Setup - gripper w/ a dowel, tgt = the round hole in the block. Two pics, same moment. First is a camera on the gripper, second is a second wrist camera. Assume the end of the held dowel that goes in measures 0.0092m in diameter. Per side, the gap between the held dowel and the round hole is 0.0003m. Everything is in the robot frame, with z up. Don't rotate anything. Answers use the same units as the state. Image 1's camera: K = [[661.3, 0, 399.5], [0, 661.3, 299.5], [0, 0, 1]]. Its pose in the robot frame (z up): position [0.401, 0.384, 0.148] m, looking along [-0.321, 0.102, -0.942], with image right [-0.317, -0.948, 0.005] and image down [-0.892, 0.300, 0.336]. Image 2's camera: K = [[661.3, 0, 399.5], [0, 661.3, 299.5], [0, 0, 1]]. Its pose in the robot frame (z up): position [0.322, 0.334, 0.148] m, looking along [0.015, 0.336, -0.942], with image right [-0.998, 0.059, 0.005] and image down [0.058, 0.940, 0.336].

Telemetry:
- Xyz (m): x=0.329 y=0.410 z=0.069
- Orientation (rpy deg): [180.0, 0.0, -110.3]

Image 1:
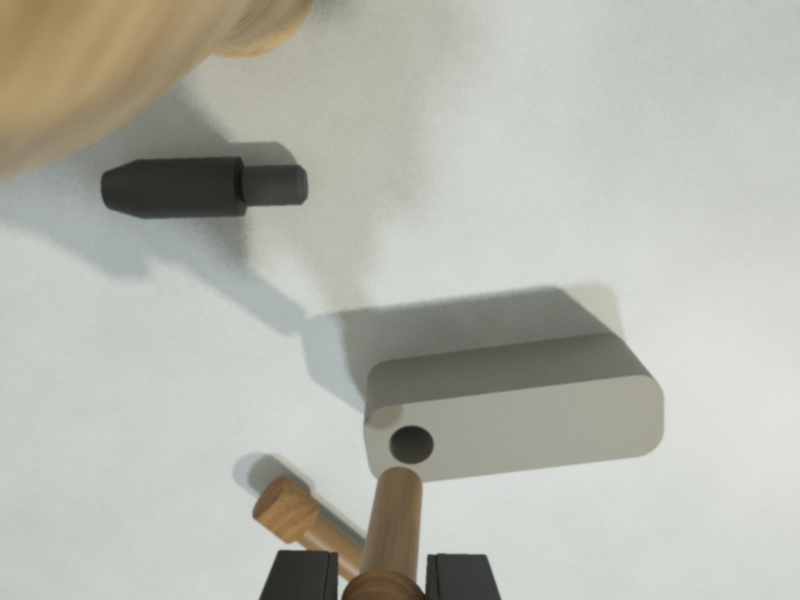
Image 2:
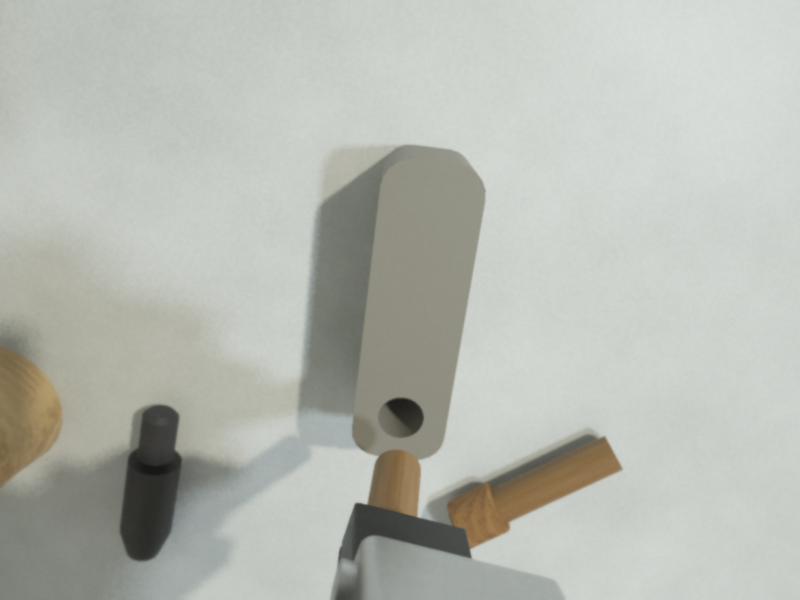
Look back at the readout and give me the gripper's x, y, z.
x=0.329 y=0.410 z=0.069
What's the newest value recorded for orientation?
[180.0, 0.0, -110.3]
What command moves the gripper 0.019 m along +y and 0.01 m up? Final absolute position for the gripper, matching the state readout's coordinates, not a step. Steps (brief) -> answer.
Now at x=0.329 y=0.410 z=0.069
Move by x=0.000 y=0.019 z=0.010
x: 0.329 + 0.000 = 0.329
y: 0.410 + 0.019 = 0.429
z: 0.069 + 0.010 = 0.079
=> x=0.329 y=0.429 z=0.079
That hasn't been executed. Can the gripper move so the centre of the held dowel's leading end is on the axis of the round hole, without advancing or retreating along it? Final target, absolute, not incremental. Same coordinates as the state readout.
x=0.328 y=0.408 z=0.069
